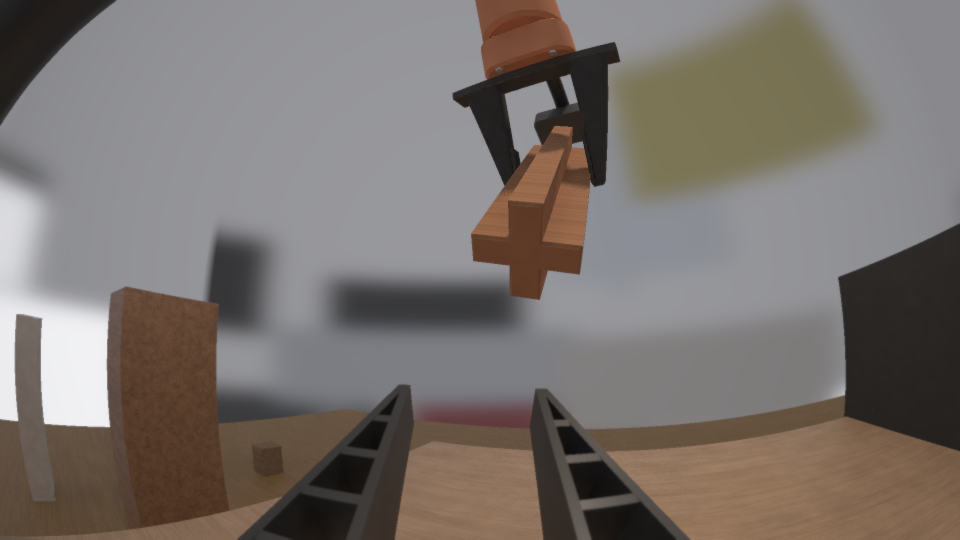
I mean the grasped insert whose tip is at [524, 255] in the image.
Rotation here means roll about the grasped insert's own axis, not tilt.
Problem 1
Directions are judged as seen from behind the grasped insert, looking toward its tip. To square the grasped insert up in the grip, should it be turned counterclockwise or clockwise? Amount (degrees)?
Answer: clockwise, 18°
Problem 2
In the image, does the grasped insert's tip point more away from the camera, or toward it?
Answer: toward
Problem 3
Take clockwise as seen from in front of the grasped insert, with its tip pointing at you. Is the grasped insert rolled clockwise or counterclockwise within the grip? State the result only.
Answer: clockwise
